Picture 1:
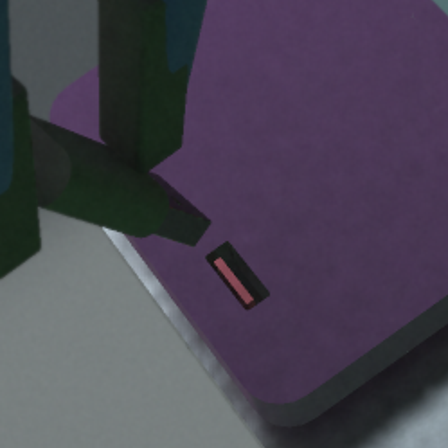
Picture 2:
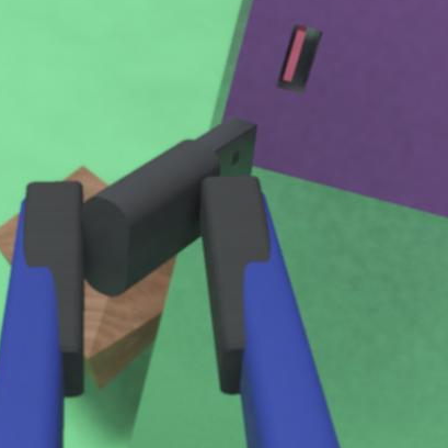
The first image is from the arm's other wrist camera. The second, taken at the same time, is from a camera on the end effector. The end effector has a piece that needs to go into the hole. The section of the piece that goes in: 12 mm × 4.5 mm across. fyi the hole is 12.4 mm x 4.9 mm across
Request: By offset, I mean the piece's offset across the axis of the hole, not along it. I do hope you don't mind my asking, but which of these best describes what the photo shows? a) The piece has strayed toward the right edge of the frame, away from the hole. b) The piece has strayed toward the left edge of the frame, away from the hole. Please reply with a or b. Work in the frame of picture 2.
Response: b
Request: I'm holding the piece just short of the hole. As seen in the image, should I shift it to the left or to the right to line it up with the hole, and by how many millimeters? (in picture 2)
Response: To the right, 4.9 mm
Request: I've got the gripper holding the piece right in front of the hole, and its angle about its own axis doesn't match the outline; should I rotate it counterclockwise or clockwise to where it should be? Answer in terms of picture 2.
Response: Rotate it 9° clockwise.
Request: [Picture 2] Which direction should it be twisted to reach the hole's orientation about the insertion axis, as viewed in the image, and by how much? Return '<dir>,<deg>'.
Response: clockwise,9
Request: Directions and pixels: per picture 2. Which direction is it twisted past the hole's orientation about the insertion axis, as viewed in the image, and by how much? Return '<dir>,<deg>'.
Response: counterclockwise,9
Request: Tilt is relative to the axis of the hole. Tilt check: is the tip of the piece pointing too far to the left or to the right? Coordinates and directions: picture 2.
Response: right
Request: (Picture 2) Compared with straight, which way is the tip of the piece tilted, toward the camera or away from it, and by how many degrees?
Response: Away from the camera, 3°
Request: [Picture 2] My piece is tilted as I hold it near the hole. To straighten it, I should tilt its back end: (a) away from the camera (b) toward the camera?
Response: a
